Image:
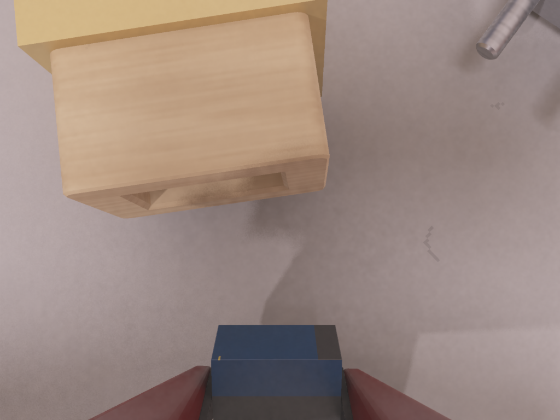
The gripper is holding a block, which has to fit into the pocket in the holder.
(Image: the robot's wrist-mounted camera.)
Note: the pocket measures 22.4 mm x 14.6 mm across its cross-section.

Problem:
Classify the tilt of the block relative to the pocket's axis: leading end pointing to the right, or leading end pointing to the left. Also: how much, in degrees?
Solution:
6° right

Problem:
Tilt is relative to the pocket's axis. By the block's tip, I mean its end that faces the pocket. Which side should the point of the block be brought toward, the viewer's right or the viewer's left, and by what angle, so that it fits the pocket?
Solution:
The viewer's left, 6°

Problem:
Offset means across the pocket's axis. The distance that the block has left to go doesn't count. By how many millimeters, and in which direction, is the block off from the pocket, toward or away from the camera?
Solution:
4.0 mm away from the camera

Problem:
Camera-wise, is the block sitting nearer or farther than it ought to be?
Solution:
farther

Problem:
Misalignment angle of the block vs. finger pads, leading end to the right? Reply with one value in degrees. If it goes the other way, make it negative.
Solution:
-1

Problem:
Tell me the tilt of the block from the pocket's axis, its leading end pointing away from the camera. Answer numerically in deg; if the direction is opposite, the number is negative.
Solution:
-24

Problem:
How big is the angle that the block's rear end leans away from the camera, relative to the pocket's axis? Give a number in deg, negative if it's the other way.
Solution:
24
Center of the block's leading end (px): (276, 341)
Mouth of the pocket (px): (210, 192)
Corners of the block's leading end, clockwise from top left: (218, 324), (335, 324), (342, 359), (210, 359)
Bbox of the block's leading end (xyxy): [210, 324, 342, 359]
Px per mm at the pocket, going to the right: 6.5
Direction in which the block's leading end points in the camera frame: [0.00, -0.96, -0.27]
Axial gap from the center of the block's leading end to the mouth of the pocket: 23.9 mm
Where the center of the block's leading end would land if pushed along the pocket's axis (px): (256, 191)
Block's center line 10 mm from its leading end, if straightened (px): (285, 406)
